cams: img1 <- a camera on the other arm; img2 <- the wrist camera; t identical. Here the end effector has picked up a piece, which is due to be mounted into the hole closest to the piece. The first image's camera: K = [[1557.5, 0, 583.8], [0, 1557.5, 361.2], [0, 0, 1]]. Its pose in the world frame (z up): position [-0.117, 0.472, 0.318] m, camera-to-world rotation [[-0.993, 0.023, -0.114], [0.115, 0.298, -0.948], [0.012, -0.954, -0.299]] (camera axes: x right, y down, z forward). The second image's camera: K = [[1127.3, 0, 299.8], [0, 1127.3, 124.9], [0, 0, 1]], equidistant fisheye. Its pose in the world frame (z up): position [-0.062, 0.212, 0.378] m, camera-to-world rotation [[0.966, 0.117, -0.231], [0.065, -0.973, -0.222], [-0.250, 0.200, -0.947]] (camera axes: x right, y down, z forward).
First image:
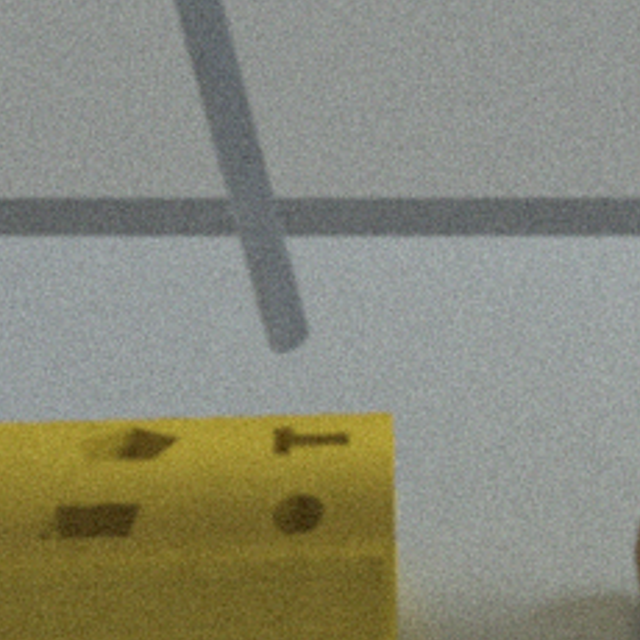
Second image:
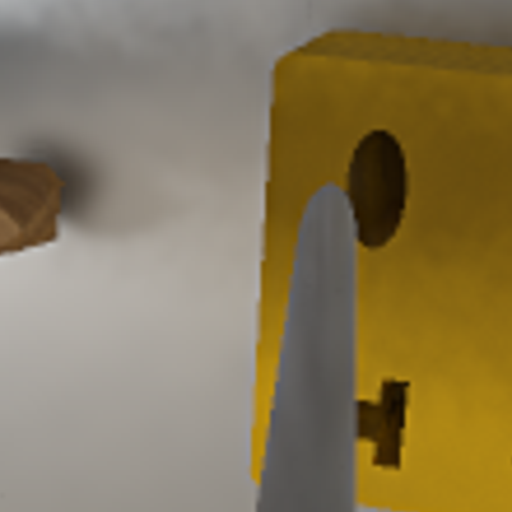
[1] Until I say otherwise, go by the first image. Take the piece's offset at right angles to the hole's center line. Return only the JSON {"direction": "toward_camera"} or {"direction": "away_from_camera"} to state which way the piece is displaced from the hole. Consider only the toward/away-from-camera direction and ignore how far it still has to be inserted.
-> {"direction": "toward_camera"}
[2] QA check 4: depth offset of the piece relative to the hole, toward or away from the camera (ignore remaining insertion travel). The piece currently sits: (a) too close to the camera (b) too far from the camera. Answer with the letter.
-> a
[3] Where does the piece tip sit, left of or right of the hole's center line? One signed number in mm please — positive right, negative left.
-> 0
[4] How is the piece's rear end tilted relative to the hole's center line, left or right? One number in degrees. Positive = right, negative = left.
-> -12
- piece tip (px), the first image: (289,340)
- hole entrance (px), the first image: (298,513)
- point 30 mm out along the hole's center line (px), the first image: (292,381)
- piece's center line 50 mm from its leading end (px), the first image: (226,103)
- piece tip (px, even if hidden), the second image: (326,247)
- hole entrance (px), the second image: (375,190)
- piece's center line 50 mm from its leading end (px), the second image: (314,405)
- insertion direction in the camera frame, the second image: [0.25, -0.20, 0.95]
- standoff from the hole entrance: 40 mm
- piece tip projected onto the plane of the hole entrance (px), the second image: (377,181)
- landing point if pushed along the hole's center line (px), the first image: (297,516)
